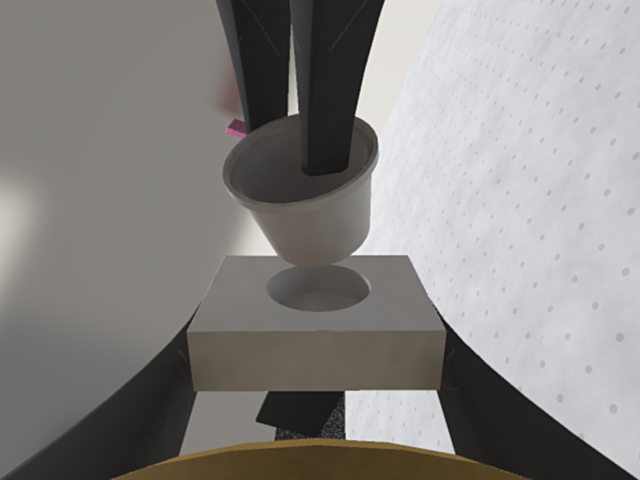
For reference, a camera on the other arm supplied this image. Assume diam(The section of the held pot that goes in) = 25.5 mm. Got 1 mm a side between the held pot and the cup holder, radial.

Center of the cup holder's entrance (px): [318, 285]
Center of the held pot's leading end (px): [319, 228]
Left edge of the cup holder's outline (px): [266, 285]
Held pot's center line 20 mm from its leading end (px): [301, 164]
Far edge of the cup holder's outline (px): [318, 264]
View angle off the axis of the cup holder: 63°
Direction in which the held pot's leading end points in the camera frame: [0.20, 0.70, 0.69]
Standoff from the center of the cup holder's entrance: 16.4 mm
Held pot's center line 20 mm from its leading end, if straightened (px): [319, 148]

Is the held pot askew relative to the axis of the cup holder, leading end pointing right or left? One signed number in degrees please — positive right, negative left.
11

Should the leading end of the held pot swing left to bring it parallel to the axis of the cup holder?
Yes

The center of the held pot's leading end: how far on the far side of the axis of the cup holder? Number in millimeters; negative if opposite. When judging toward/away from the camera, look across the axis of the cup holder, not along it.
-0.8

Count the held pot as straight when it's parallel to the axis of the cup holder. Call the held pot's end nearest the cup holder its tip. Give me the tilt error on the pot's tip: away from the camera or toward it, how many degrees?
Away from the camera, 25°

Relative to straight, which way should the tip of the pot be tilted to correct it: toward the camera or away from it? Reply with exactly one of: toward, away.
toward

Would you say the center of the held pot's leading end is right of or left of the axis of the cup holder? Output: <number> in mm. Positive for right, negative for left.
0.3
